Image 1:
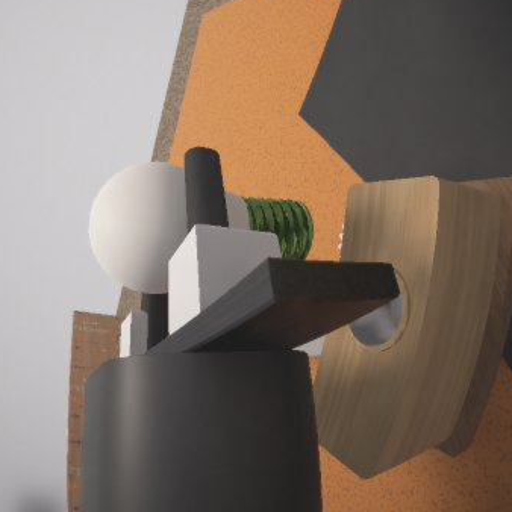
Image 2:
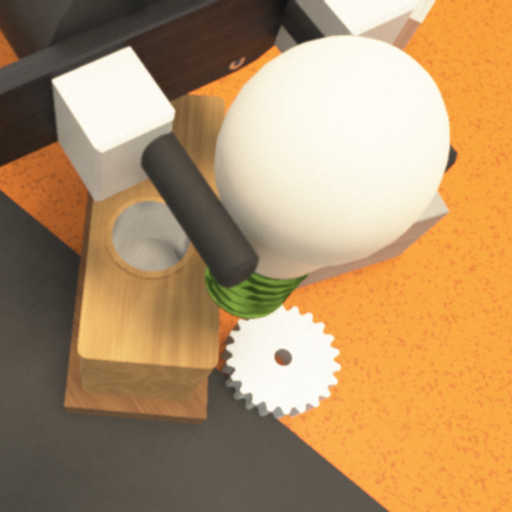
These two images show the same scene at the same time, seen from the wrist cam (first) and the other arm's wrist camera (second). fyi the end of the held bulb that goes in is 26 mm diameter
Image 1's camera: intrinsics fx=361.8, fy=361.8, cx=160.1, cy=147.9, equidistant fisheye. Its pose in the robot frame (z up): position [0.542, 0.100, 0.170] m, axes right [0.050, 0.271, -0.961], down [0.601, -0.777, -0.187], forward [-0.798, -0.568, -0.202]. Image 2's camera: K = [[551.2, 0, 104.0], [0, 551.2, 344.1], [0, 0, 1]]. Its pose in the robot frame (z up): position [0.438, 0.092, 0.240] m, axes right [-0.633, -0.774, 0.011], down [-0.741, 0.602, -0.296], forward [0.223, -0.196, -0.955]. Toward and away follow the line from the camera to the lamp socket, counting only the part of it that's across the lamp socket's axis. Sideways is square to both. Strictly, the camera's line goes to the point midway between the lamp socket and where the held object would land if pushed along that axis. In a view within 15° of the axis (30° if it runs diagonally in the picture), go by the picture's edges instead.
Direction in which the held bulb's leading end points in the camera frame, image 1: [0.98, 0.10, 0.17]
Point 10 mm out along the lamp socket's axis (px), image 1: (353, 310)
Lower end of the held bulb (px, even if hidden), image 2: (245, 281)
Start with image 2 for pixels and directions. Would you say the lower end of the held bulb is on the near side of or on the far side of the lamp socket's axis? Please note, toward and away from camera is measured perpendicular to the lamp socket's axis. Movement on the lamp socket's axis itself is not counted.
Near side
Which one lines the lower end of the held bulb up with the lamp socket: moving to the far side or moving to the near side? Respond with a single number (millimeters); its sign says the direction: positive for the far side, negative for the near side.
15.0
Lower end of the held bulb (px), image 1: (296, 233)
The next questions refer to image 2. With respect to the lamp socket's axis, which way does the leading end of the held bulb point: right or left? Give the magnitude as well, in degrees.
1.1° left
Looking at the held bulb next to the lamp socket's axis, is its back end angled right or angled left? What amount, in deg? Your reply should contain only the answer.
1.1° right
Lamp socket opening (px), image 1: (373, 308)
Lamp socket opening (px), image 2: (151, 235)
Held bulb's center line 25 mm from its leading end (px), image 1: (236, 231)
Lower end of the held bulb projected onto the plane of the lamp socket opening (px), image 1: (334, 236)
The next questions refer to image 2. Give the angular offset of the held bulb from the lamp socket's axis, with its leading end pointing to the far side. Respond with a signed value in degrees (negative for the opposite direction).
-5.0
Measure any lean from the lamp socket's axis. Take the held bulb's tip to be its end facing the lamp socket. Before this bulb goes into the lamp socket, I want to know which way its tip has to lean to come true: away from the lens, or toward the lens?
Away from the lens
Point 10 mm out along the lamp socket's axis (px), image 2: (154, 220)
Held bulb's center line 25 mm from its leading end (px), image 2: (274, 235)
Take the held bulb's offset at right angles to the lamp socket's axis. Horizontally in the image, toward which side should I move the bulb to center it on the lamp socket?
The left.
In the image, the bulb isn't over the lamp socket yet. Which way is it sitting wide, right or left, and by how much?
Right, 33.2 mm
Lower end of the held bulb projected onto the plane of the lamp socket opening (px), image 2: (230, 305)
